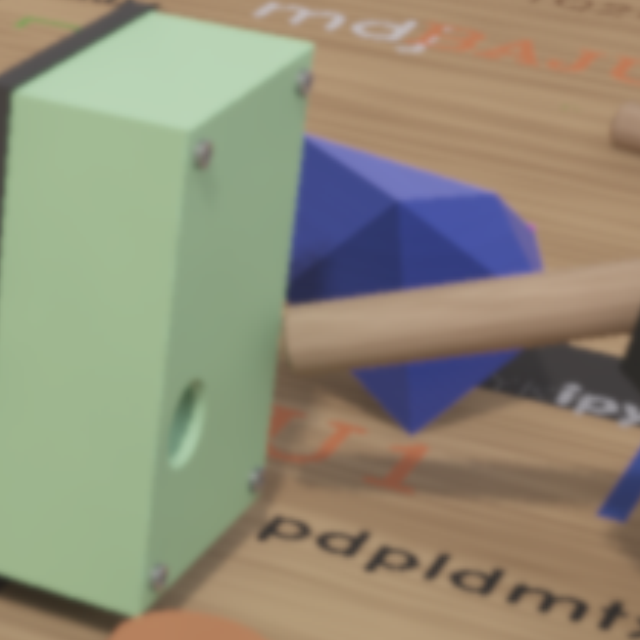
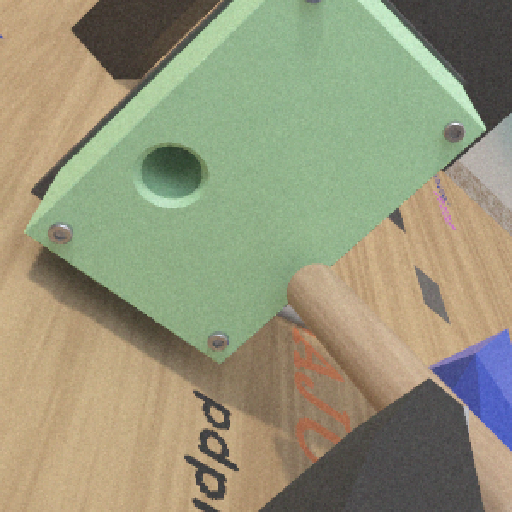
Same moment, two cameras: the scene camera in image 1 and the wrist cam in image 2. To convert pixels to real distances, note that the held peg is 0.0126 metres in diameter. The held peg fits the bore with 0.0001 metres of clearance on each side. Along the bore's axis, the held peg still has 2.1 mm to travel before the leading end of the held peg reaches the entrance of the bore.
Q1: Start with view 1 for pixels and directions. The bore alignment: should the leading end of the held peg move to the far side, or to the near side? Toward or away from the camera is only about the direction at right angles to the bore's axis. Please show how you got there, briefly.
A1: View 1: tip at (288, 342), bore at (187, 423)
View 2: tip at (310, 285), bore at (170, 176)
Let g be the gap along the axis, d the offset away from view 1's camera, and s the offset downward in view 1
s ≈ -18.3 mm
In view 1 it looks 13.6 mm out along the axis: 0.95 g + 0.32 d + 0.01 s = 13.6
In view 2 it looks 37.1 mm across the axis (right is positive): 0.61 d - 0.79 s = 37.1
Solving: g = 2.0 mm, d = 37.1 mm
Answer: near side
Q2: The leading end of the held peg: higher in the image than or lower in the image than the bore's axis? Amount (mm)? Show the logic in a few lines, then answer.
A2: Tip at (288, 342), bore at (187, 423)
Gap along the axis ≈ 2.1 mm
Pushed straight in, it lands at (278, 339)
Its miss has a component of 104.5 px toward the top of the picture
Scale that way ≈ 5.73 px/mm
Offset = 104.5 / 5.73 = 18.2 mm
Answer: higher, 18.2 mm
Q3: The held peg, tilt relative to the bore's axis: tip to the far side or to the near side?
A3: near side
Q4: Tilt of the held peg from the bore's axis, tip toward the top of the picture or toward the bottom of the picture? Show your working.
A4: Tip at (288, 342)
50 mm back along its center line: (577, 304)
If it were straight, that would be at (568, 413)
The difference has a component of 108.6 px toward the top of the picture
At about 5.85 px/mm, that's 108.6 / 5.85 = 18.6 mm
Its tail end leans asin(18.6 / 50) = 22° that way, so its tip points toward the bottom of the picture
Answer: down
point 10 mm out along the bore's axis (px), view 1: (242, 439)
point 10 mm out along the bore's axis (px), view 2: (164, 197)
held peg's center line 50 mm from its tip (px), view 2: (414, 403)
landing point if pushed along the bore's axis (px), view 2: (309, 281)
